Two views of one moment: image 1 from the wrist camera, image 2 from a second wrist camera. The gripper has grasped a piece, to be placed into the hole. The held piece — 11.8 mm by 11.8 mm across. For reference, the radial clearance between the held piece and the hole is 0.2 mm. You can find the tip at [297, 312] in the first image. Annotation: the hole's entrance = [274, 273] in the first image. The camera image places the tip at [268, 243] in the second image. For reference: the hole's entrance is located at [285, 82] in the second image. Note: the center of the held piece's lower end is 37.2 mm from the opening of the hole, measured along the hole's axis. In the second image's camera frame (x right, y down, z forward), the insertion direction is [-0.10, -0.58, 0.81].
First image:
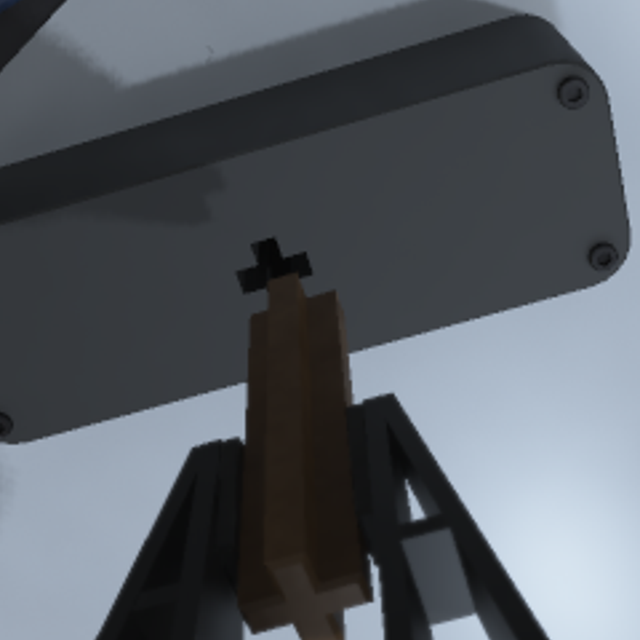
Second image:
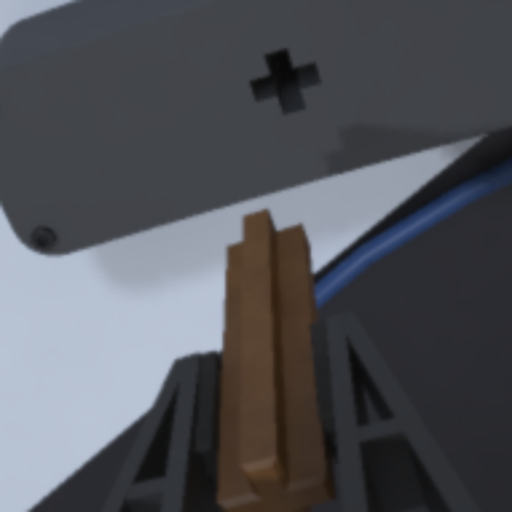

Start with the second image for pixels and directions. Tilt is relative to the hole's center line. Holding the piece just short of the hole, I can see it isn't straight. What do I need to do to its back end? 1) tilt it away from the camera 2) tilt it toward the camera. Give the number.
1
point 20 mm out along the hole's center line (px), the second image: [290, 128]
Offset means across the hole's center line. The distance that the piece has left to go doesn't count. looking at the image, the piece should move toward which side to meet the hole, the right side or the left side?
the right side
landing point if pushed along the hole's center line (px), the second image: [263, 138]
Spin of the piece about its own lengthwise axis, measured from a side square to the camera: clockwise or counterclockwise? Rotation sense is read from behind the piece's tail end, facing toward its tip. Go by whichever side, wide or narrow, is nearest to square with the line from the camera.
counterclockwise
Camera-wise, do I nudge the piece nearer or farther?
nearer
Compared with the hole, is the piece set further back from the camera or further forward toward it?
Further back
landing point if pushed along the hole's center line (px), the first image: [297, 210]
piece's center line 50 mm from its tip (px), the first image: [305, 565]
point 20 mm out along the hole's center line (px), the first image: [272, 328]
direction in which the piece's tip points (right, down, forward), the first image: [-0.09, -0.55, 0.83]
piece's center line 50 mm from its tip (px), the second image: [276, 467]
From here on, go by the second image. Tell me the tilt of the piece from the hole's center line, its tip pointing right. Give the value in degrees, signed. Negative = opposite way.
+1
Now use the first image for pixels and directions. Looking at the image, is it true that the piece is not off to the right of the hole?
No
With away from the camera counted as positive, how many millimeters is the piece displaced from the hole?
-11.2 mm
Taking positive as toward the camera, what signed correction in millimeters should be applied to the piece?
-11.2 mm
